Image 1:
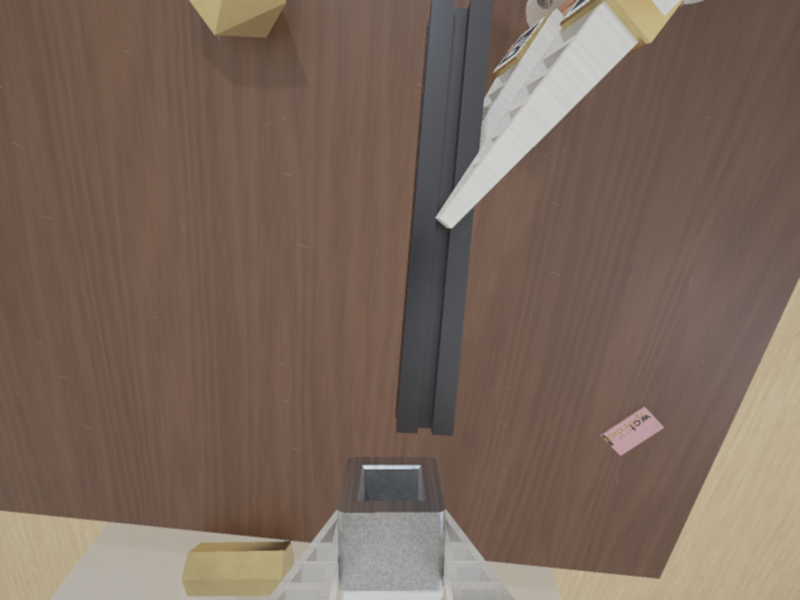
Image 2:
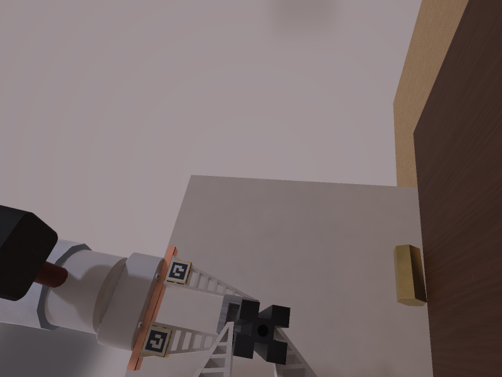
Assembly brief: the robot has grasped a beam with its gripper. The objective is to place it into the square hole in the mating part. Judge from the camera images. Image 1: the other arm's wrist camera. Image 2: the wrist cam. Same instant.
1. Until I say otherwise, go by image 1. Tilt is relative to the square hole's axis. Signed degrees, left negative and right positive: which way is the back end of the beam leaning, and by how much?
+4°
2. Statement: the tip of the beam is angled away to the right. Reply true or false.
false
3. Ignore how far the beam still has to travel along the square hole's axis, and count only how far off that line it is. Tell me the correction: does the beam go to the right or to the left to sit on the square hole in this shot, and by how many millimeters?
To the left, 8.4 millimeters
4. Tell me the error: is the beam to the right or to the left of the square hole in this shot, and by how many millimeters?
To the right, 8.4 millimeters
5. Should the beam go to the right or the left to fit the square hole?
It should go to the left.
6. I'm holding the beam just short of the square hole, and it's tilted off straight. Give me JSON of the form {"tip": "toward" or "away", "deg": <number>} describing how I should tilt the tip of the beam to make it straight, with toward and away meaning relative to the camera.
{"tip": "away", "deg": 4}
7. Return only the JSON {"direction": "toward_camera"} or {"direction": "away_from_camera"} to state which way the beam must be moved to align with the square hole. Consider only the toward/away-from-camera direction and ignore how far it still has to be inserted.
{"direction": "toward_camera"}
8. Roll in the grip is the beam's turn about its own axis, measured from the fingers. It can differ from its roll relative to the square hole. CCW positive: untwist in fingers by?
+11°
